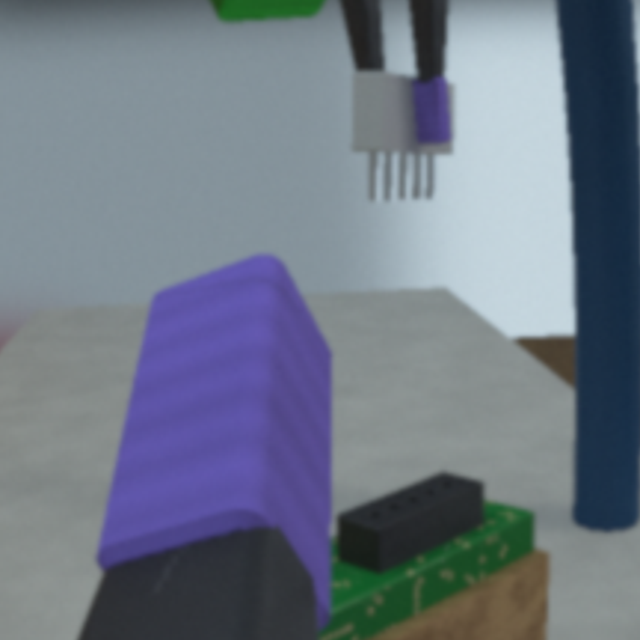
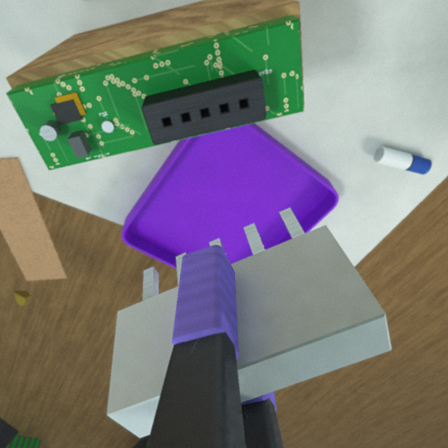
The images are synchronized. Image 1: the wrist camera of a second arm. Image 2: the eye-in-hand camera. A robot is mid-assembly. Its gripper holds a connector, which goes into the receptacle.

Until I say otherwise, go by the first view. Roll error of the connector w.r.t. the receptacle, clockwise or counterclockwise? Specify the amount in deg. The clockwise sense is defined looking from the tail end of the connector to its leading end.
counterclockwise, 11.5 deg
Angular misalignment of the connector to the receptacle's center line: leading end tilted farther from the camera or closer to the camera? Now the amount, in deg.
closer, 3.1 deg
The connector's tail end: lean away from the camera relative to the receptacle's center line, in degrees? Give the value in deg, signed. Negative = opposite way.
+3.1
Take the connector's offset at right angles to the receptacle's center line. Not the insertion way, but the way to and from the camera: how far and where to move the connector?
0.8 mm farther from the camera
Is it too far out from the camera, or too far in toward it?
Too far in toward the camera, 0.8 mm.
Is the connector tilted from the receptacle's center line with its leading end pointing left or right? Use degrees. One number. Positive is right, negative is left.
-2.9
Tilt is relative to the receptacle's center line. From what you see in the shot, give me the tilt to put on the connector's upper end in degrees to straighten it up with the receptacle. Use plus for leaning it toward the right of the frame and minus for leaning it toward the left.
-2.9°
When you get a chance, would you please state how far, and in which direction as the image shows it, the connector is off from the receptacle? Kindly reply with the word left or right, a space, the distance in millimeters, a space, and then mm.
left 0.7 mm
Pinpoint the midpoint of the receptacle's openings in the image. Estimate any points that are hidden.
(412, 497)
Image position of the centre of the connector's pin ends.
(404, 199)
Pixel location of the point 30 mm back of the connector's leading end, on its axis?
(406, 89)
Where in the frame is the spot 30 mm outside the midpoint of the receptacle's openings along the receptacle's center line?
(411, 396)
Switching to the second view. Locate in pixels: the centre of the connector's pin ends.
(216, 244)
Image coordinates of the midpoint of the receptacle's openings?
(205, 113)
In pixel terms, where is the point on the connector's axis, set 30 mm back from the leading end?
(244, 365)
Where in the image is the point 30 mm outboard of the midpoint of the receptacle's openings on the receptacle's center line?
(208, 142)
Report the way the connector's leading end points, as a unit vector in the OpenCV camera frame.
[-0.13, -0.61, 0.78]
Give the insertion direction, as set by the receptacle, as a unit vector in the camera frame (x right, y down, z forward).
[-0.06, -0.63, 0.78]
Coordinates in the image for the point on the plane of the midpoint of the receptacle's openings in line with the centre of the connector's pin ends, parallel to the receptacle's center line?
(202, 113)
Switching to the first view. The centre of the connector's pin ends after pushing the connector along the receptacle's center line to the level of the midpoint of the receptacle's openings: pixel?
(410, 498)
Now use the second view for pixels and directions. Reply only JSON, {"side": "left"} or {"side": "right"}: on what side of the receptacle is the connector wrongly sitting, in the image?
{"side": "left"}
